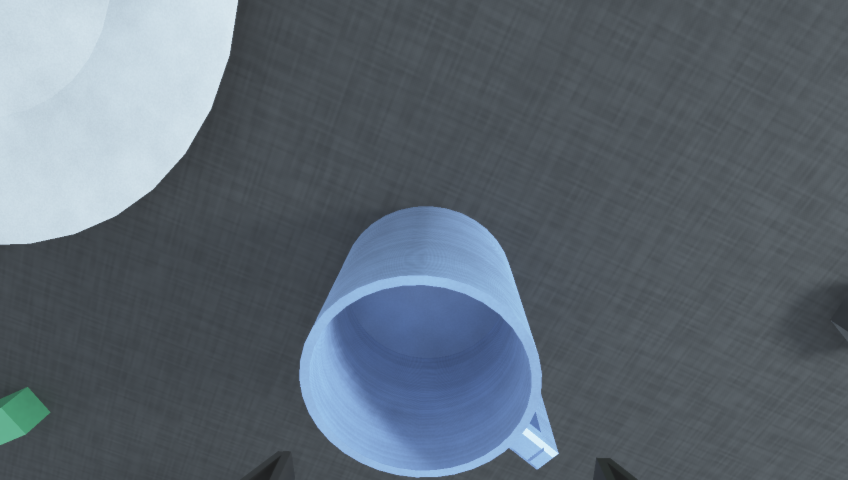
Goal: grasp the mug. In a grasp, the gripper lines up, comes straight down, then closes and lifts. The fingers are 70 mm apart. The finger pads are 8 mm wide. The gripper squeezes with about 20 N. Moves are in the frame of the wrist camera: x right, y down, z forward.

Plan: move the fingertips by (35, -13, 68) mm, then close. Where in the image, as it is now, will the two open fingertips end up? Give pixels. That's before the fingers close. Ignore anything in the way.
(435, 344) and (623, 347)

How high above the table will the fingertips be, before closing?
64 mm

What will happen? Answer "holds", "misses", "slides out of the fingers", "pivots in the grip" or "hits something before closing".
holds

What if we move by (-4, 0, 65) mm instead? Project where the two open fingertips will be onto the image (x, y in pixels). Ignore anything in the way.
(330, 382) and (520, 385)

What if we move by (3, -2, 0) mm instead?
(304, 454) and (605, 461)

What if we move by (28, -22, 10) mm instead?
(412, 362) and (691, 366)

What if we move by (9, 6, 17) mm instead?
(342, 455) and (603, 460)

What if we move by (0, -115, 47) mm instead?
(331, 54) and (543, 51)

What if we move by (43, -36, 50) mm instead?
(459, 288) and (668, 290)
